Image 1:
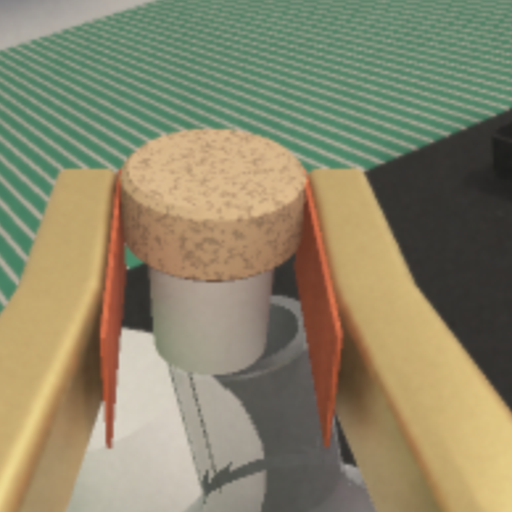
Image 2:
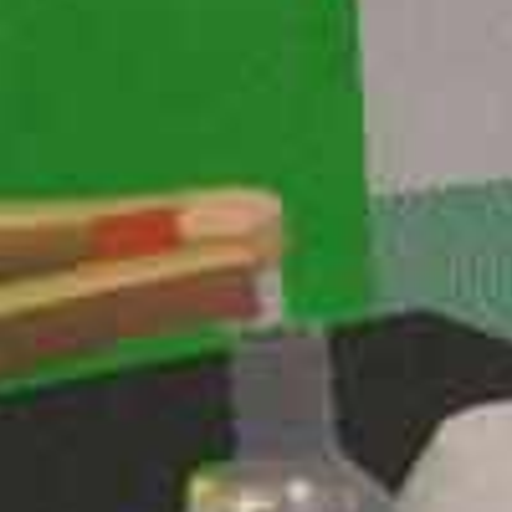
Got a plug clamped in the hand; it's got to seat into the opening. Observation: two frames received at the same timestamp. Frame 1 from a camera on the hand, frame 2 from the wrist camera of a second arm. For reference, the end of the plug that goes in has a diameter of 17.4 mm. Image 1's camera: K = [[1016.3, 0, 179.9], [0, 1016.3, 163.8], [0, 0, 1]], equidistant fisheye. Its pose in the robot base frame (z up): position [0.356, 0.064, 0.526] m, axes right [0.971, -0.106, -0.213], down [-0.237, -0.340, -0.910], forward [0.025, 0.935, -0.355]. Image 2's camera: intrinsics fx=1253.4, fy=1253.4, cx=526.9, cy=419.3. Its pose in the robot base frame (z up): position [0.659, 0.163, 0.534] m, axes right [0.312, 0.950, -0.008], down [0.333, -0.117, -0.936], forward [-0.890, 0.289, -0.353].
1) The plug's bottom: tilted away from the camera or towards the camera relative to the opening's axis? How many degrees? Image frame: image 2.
12 deg away
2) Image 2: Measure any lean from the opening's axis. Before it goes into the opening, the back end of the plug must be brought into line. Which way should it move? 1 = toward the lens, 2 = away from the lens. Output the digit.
2
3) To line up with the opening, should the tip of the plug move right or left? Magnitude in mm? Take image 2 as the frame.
5.5 mm right
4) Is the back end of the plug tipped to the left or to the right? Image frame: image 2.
left
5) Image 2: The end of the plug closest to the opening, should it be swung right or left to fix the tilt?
It should be swung left.
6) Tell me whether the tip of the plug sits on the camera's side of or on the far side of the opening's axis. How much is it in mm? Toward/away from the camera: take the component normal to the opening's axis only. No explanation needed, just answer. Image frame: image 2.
4.1 mm to the far side
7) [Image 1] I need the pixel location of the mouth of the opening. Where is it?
(240, 333)
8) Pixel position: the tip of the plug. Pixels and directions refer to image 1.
(210, 339)
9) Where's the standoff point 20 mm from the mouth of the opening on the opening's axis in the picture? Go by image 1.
(213, 215)
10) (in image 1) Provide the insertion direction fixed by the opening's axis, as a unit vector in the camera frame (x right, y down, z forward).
[0.21, 0.91, 0.36]
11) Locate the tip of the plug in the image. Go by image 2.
(253, 316)
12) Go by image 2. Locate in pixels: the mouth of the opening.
(277, 332)
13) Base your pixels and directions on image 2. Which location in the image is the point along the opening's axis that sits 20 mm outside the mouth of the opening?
(271, 251)
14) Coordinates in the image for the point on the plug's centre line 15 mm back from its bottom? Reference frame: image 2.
(240, 260)
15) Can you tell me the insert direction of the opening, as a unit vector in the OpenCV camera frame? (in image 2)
[0.01, 0.94, 0.35]
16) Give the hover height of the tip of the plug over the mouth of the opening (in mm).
3.2
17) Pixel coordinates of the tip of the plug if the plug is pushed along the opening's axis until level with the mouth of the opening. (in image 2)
(254, 328)
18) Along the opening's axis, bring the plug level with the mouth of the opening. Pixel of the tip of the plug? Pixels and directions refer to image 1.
(214, 358)
